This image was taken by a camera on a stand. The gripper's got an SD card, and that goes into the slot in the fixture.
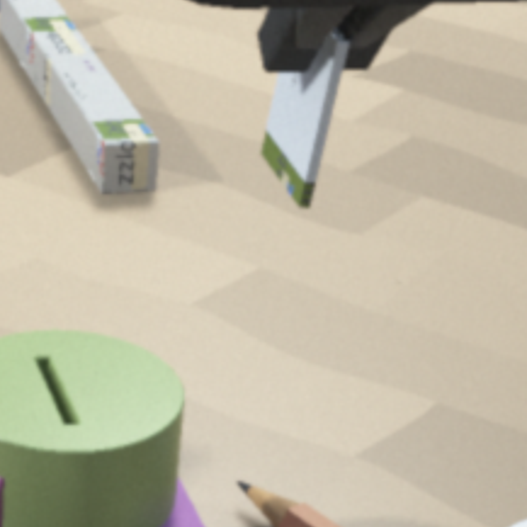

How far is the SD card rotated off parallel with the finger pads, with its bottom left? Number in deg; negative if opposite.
7
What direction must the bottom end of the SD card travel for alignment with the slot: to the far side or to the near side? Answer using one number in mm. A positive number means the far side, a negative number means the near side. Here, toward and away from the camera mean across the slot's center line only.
-18
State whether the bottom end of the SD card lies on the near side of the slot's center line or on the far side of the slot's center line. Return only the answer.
Far side
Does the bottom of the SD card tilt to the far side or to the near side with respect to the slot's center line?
Near side
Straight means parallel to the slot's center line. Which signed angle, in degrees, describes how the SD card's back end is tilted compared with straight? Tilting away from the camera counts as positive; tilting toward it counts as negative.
+2°
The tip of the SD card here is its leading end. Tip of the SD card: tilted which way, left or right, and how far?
6° to the left
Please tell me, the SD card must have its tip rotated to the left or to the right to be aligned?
To the right.
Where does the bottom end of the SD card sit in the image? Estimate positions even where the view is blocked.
(284, 181)
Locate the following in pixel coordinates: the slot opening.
(56, 389)
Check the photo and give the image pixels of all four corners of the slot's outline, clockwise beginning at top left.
(35, 357), (49, 356), (79, 423), (65, 424)
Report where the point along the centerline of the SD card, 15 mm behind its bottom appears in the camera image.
(301, 106)
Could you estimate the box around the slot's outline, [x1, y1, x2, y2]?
[35, 356, 79, 424]
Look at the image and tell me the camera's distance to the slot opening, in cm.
35.8 cm
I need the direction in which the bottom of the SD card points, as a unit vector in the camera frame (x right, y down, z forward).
[-0.15, 0.90, 0.42]
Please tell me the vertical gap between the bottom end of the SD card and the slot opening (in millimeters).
38
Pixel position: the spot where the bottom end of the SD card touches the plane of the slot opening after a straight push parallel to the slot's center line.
(265, 360)
